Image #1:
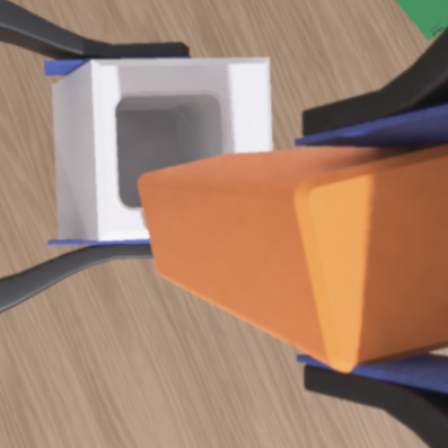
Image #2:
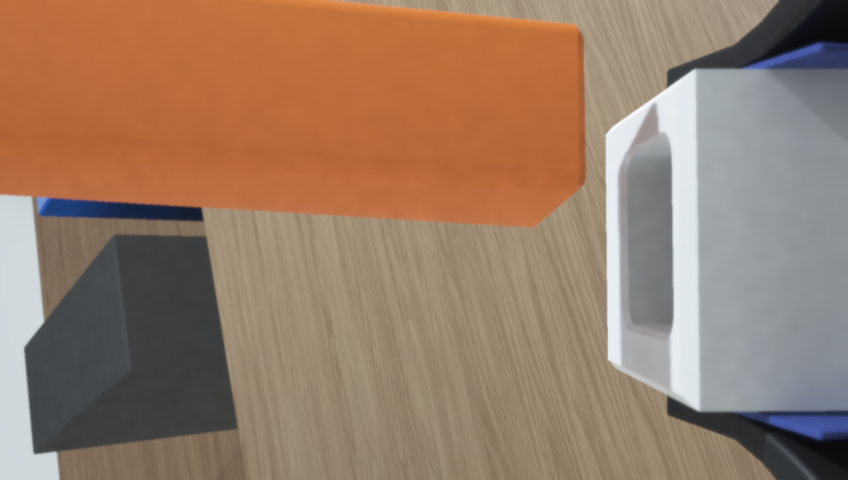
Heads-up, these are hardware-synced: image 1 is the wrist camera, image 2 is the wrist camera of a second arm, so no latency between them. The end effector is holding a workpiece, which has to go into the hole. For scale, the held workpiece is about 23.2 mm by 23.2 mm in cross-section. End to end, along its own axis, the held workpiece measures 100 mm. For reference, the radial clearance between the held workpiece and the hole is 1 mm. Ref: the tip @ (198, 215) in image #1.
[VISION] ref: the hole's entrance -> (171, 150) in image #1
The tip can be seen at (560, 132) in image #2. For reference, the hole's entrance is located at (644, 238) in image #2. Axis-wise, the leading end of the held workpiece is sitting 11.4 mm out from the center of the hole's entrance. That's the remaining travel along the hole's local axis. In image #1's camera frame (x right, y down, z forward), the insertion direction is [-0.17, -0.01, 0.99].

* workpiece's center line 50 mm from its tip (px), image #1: (272, 230)
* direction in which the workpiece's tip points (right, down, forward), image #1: [-0.04, -0.07, 1.00]
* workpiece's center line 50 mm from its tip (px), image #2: (195, 103)
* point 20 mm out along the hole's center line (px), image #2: (500, 239)
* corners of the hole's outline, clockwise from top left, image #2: (621, 158), (669, 133), (672, 337), (623, 323)
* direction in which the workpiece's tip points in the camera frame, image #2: [0.99, 0.06, 0.14]
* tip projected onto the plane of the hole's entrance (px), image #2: (640, 132)
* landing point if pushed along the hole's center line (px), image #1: (179, 216)

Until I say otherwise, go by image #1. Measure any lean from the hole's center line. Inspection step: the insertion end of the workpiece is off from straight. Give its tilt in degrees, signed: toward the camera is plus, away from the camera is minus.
-8°

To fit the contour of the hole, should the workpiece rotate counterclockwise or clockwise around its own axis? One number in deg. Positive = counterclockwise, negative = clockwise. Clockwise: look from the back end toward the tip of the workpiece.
-11

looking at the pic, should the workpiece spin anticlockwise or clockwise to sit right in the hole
clockwise

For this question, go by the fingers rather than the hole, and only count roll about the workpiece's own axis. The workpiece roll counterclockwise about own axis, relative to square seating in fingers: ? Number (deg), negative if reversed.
+13

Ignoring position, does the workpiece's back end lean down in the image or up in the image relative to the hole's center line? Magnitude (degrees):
down, 3 degrees

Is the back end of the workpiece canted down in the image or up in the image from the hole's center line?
down

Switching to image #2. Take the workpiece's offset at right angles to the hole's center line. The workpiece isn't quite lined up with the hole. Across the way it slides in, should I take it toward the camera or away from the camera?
toward

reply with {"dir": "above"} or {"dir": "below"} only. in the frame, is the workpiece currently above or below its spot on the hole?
{"dir": "above"}

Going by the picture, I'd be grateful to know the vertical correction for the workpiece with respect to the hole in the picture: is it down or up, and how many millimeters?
Down, 14.8 mm
